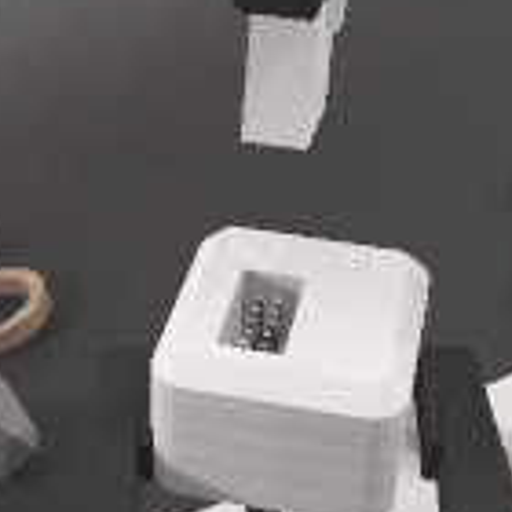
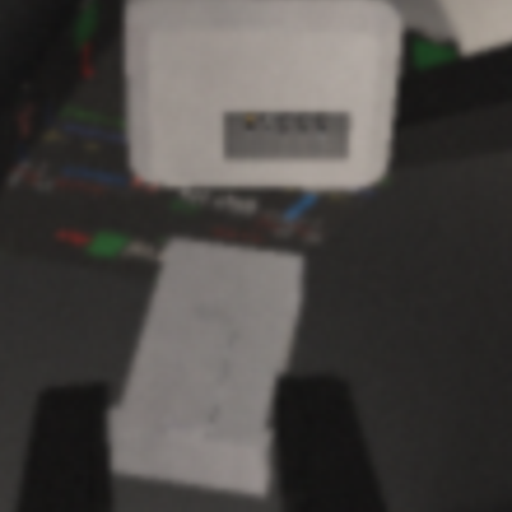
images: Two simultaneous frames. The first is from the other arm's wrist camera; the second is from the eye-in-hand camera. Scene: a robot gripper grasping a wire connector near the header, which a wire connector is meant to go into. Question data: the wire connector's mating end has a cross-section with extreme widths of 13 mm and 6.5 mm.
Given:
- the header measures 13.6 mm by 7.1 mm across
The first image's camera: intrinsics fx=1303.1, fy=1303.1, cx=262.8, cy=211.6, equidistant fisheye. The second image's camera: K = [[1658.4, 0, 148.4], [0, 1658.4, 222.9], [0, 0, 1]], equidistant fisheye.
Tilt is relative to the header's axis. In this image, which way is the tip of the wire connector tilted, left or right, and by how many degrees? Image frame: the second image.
Right, 10 degrees
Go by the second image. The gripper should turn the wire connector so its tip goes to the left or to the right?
So the tip goes to the left.
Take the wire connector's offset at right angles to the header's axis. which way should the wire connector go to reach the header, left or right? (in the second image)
right
